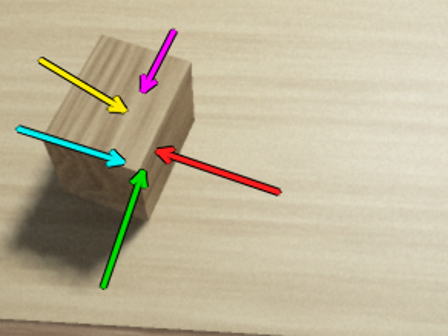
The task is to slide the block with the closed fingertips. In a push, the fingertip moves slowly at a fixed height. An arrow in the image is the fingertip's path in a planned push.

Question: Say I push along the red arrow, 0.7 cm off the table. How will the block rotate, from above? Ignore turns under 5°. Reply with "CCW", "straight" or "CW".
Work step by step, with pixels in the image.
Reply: The push goes from (278, 192) to (158, 151).
In the image, it goes mostly left.
The center of mass is at (125, 128). Projected to the push's height, it's at (128, 141).
The push's line passes through the center of mass.
Pushing left, through the center of mass, slides it with almost no turn.
Answer: straight
